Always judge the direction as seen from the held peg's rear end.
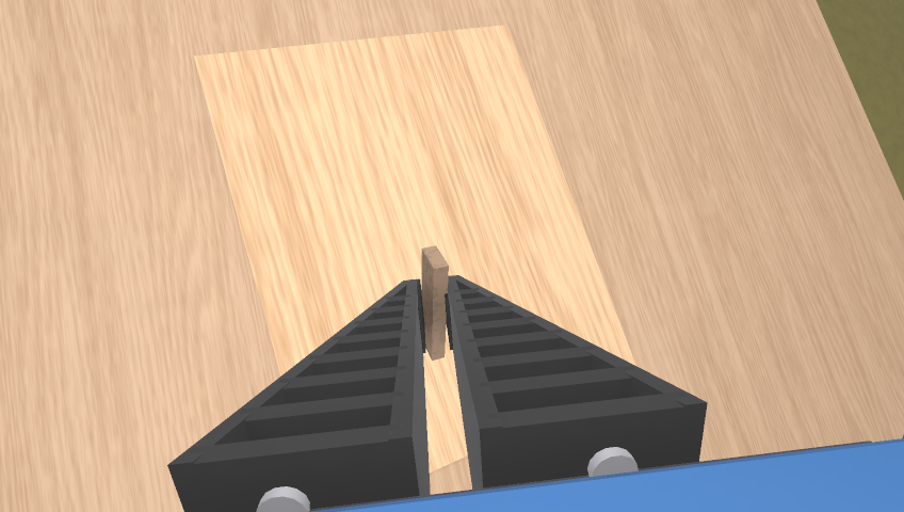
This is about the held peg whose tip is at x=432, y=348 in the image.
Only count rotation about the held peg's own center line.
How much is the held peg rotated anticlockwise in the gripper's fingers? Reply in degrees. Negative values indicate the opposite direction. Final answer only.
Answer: 16
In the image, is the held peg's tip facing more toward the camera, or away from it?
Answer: Away
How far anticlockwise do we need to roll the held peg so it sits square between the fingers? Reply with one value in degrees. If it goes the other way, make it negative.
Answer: -16
